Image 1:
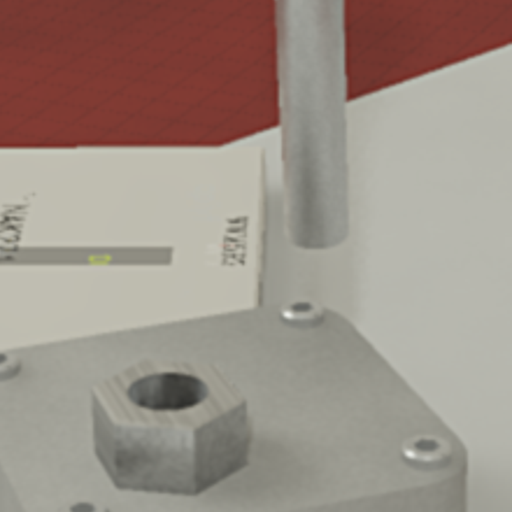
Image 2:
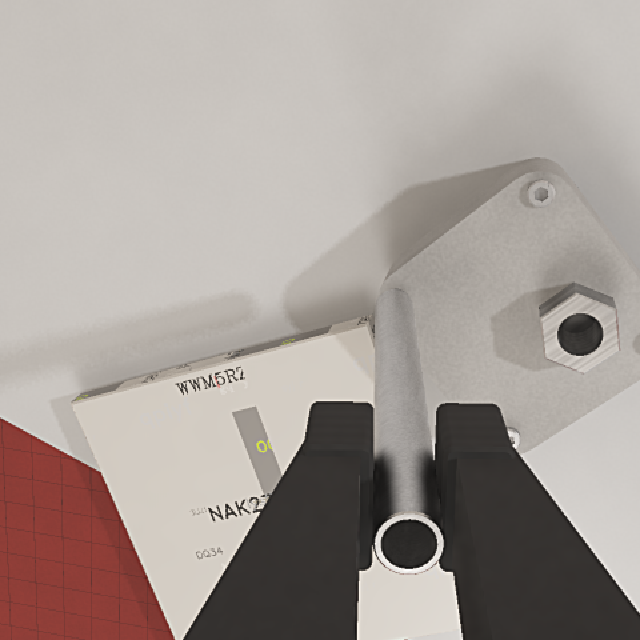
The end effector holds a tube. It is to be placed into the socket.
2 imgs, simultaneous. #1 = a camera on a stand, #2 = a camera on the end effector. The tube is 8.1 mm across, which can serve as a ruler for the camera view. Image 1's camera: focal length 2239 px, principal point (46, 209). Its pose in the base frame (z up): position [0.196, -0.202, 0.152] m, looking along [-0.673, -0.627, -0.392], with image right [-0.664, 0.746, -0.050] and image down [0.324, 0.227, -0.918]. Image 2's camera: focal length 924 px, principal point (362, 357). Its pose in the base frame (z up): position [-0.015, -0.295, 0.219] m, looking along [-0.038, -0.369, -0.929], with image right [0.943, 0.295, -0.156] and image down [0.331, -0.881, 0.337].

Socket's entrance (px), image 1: (167, 391)
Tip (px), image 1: (317, 232)
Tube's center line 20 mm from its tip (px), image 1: (312, 95)
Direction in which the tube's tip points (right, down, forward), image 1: [0.09, 0.85, 0.51]
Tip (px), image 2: (394, 308)
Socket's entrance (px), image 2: (580, 334)
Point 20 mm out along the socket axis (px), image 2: (586, 367)
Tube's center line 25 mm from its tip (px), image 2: (396, 345)
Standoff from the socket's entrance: 4 mm
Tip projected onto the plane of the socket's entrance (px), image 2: (396, 302)
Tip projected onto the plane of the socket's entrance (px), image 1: (317, 263)

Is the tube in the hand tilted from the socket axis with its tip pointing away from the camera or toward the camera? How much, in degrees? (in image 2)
Away, 1 deg

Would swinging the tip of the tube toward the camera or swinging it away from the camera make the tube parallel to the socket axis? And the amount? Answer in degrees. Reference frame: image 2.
Toward, 1 deg

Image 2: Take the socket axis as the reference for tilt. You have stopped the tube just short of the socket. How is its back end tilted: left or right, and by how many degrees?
Right, 8°

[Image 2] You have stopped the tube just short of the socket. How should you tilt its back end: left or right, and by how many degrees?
Left, 8°

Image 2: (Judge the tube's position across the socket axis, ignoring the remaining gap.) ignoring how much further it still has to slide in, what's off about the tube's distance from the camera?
it's too close
